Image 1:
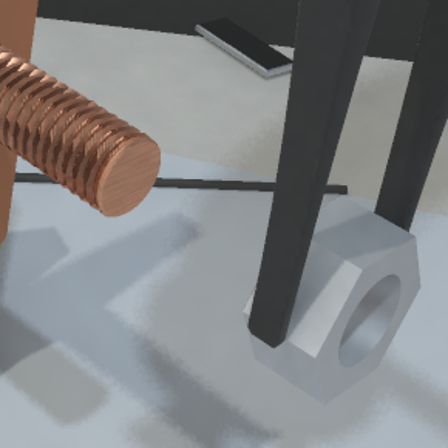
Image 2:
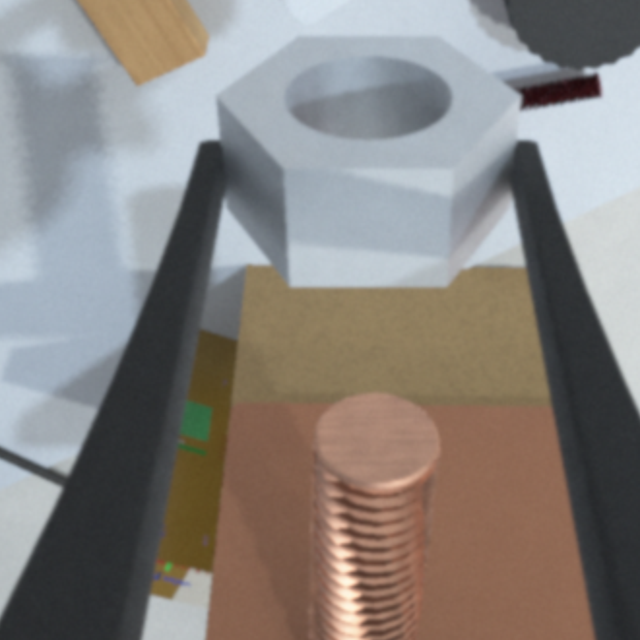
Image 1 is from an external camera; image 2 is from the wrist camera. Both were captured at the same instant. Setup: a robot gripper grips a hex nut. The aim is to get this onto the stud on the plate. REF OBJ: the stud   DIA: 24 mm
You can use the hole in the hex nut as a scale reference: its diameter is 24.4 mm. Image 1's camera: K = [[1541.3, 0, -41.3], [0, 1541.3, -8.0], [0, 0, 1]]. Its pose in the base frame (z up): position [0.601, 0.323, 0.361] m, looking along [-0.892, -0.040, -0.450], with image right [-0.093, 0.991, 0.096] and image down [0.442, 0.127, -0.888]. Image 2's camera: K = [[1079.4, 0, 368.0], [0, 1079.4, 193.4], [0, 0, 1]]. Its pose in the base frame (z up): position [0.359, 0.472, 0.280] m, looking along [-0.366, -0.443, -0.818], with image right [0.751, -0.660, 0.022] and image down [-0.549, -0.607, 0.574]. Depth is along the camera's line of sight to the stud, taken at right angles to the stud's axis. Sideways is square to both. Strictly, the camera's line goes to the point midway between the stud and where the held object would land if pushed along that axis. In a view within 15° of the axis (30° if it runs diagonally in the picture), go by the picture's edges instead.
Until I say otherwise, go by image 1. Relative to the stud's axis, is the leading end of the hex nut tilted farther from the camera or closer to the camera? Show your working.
Leading end at (297, 276)
20 mm back along its center line: (368, 320)
If it were straight, that would be at (366, 321)
The difference has a component of 1.2 px farther from the camera
At about 1.69 px/mm, that's 1.2 / 1.69 = 0.7 mm
Its rear end leans asin(0.7 / 20) = 2° that way, so its leading end points closer to the camera
=> Closer
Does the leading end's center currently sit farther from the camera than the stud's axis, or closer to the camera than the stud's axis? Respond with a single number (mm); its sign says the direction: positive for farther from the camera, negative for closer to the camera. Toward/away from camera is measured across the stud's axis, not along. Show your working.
Image 1: leading end at (297, 276), stud at (131, 179)
Image 2: leading end at (368, 209), stud at (376, 436)
Let g be the gap along the axis, d the offset away from image 1's camera, and s the offset downward in image 1
s ≈ -2.3 mm
In image 1 it looks 45.3 mm out along the axis: 0.86 g + 0.52 d = 45.3
In image 2 it looks -3.8 mm across the axis (right is positive): -0.83 d + 0.56 s = -3.8
Solving: g = 50.8 mm, d = 3.0 mm
=> 3.0
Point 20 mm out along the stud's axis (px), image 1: (189, 217)
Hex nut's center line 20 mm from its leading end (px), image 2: (368, 97)
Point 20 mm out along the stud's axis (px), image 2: (382, 356)
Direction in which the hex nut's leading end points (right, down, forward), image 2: [0.00, 0.82, 0.57]
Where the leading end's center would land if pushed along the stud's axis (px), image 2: (356, 435)
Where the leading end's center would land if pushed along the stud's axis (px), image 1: (141, 175)
